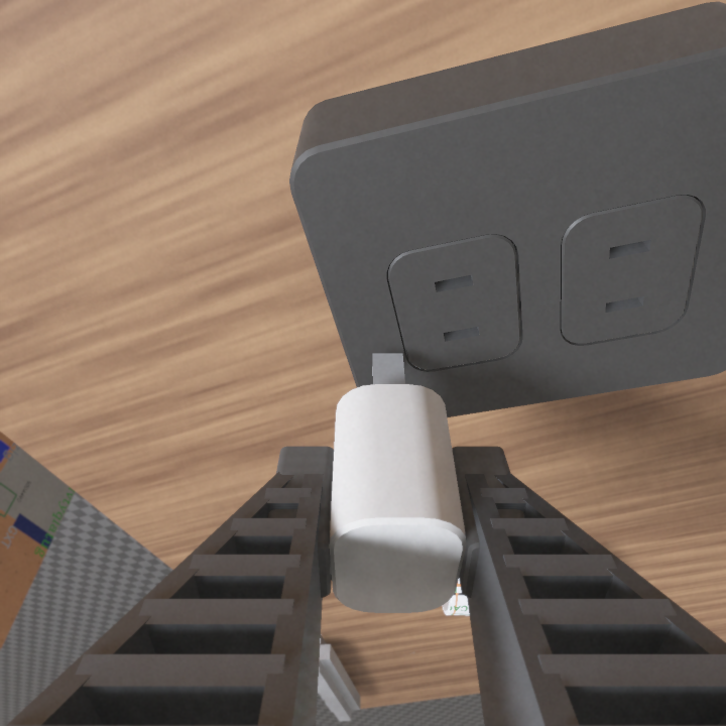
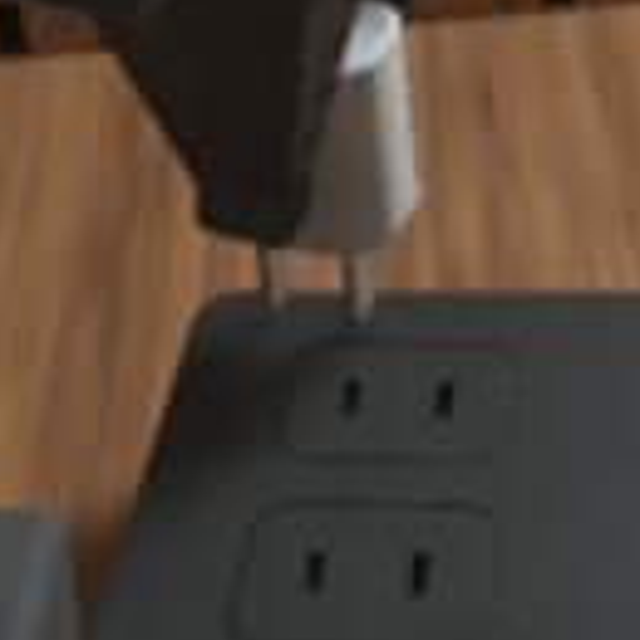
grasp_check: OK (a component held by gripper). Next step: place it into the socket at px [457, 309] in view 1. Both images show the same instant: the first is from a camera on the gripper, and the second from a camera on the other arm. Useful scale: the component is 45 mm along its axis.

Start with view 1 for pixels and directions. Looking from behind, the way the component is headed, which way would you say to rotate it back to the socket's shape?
Counterclockwise.

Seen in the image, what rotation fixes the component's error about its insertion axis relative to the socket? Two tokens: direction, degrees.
anticlockwise 13

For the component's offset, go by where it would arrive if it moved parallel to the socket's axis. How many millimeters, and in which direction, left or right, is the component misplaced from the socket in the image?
16 mm, left

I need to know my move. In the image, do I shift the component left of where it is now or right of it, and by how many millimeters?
Right of it, 16 mm

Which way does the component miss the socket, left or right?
left

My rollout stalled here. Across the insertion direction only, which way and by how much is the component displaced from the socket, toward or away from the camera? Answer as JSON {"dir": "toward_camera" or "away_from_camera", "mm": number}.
{"dir": "away_from_camera", "mm": 14}
